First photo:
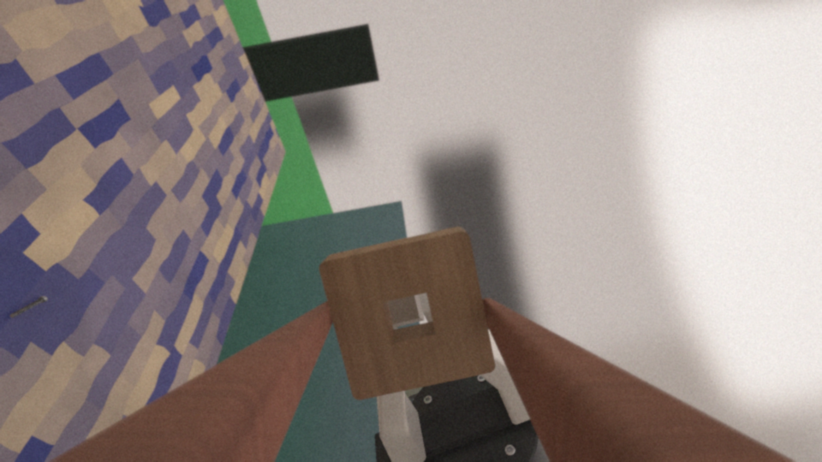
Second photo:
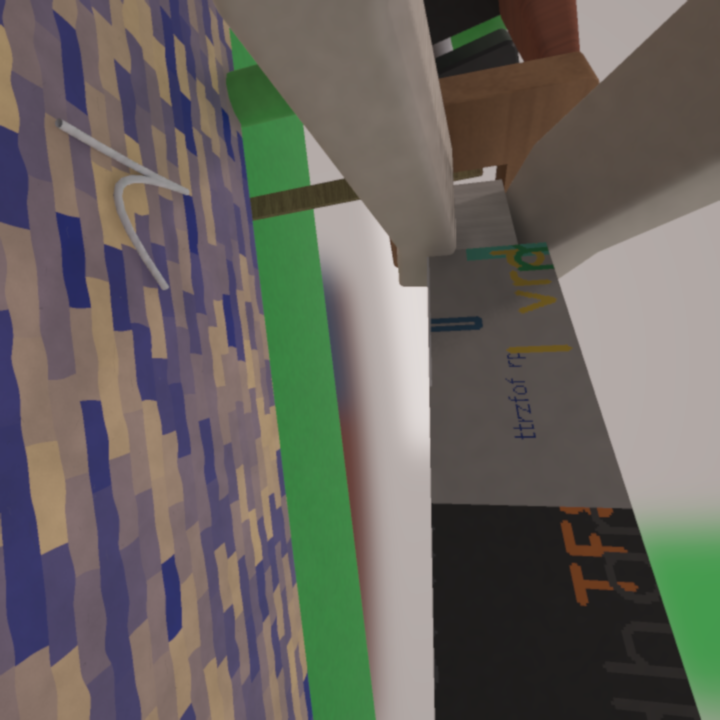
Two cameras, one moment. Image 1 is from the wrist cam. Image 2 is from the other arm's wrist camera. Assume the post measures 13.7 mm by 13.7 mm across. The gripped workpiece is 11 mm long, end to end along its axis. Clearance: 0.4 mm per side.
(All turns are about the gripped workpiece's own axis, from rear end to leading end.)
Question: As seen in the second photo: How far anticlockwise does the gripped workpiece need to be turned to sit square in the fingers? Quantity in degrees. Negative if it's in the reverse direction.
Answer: +12

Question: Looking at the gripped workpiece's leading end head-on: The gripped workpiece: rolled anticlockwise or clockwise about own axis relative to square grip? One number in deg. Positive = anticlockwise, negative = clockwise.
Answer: -12

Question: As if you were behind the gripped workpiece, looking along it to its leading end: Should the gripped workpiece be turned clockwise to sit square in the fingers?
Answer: Yes
